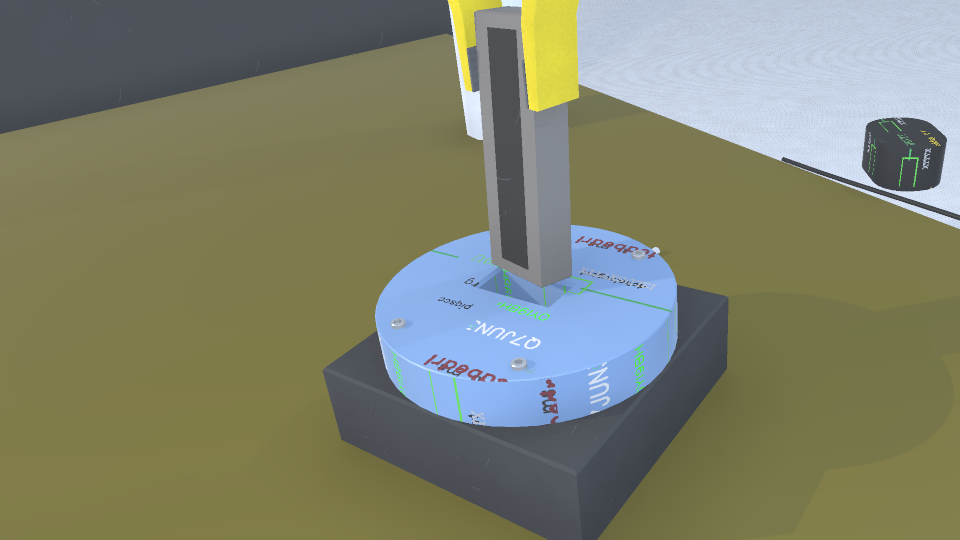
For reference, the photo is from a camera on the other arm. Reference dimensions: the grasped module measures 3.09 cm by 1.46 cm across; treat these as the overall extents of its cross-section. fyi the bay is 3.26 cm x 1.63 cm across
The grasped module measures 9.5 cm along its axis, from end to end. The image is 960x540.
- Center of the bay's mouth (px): (523, 285)
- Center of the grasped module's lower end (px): (530, 270)
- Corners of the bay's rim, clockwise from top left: (477, 285), (502, 266), (572, 284), (548, 305)
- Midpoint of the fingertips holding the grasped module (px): (519, 93)
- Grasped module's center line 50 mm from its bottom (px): (524, 142)
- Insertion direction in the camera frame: [0.13, 0.87, 0.47]
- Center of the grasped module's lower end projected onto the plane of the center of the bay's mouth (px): (531, 278)
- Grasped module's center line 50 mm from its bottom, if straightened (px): (517, 146)
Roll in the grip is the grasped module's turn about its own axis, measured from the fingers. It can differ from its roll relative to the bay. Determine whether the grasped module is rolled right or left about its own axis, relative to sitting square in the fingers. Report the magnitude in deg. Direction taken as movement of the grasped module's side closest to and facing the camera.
Right, 2°
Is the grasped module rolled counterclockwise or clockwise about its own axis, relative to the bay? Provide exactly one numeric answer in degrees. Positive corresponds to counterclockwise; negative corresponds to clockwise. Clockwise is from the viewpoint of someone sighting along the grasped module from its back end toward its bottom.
-17
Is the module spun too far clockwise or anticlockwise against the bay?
clockwise
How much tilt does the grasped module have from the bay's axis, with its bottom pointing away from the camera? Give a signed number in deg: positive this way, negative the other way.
-5
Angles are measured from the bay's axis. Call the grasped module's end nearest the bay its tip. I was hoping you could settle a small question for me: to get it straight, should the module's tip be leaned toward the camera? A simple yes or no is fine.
No
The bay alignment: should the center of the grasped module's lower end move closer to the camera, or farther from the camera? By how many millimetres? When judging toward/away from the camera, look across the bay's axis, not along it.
Closer, 4.7 mm
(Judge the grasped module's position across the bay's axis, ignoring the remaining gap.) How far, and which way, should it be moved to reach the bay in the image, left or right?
3.3 mm left
